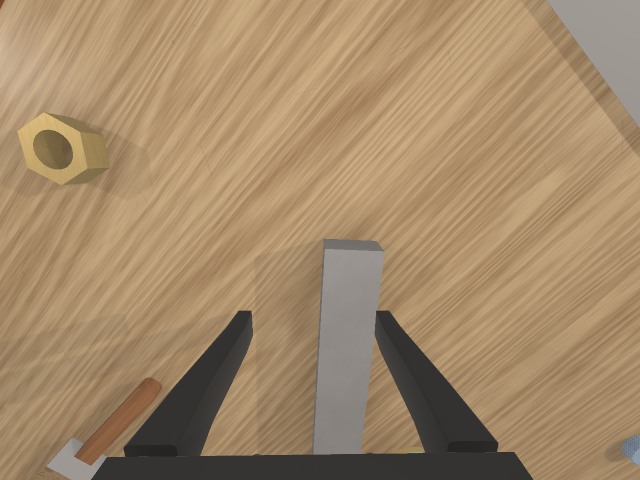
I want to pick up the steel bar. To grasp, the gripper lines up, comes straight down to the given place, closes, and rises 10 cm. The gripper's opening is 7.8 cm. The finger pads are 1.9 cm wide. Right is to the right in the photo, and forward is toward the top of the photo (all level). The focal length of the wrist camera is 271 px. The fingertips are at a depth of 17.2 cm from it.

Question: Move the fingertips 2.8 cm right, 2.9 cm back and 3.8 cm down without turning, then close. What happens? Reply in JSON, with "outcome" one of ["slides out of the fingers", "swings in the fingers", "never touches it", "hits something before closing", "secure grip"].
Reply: {"outcome": "swings in the fingers"}

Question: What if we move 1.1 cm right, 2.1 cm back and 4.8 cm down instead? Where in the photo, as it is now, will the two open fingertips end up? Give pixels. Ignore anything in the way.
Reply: [281, 312] and [375, 312]

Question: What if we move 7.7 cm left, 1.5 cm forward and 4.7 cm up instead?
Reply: [51, 355] and [228, 354]

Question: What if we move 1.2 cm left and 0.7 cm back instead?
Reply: [234, 333] and [356, 333]

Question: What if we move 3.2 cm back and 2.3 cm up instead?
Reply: [247, 394] and [380, 393]

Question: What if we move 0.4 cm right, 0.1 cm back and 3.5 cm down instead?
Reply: [267, 299] and [370, 299]

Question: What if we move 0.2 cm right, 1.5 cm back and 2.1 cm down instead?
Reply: [263, 324] and [371, 324]

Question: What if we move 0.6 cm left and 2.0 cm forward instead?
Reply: [239, 294] and [366, 294]
